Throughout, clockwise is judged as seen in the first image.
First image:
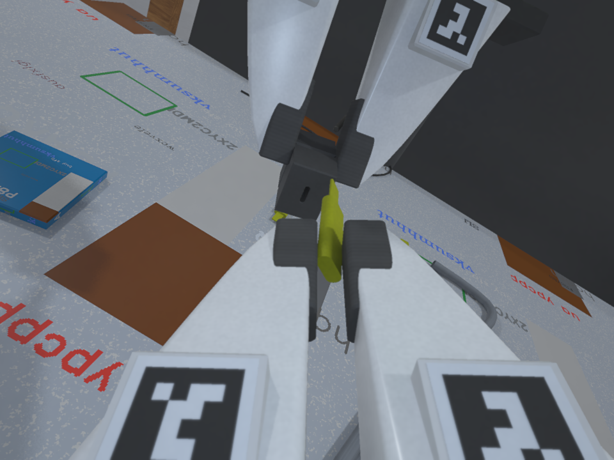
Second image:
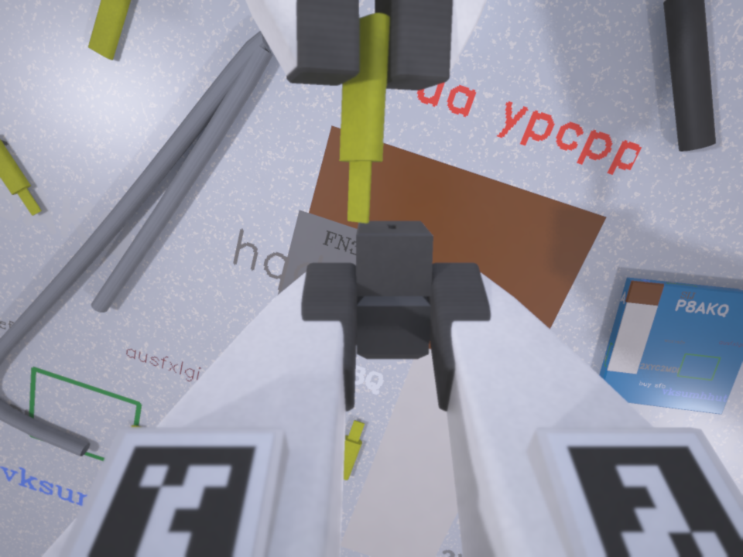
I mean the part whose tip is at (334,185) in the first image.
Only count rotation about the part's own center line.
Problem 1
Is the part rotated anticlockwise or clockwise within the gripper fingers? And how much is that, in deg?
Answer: 24 deg anticlockwise
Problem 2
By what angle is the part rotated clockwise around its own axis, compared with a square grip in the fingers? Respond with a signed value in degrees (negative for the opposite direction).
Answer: -24
